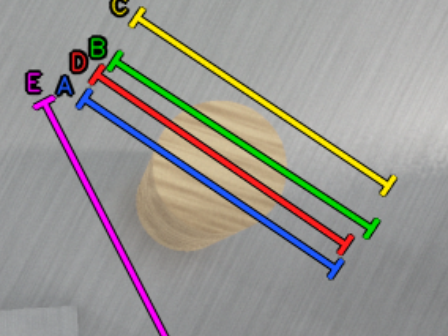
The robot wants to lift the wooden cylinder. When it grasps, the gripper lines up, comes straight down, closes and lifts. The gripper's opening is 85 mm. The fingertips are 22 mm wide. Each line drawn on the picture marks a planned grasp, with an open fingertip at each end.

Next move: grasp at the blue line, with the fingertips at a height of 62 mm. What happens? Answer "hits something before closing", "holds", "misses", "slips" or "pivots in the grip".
holds
